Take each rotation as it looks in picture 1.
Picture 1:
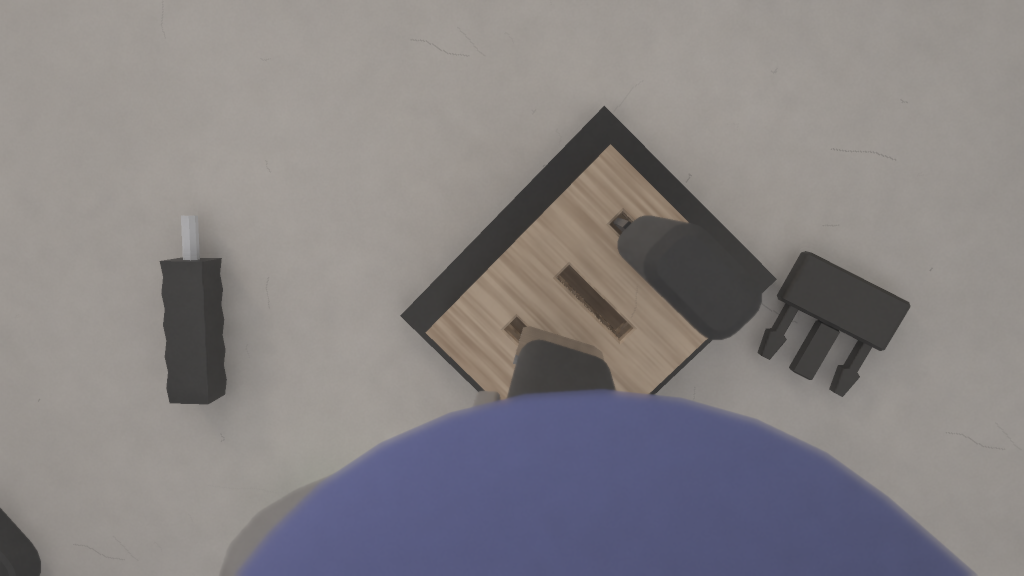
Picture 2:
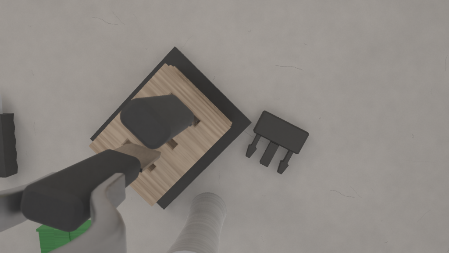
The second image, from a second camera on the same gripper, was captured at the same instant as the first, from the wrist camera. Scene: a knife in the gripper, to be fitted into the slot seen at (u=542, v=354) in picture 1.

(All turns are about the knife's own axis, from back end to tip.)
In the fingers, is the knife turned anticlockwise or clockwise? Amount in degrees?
clockwise, 16°
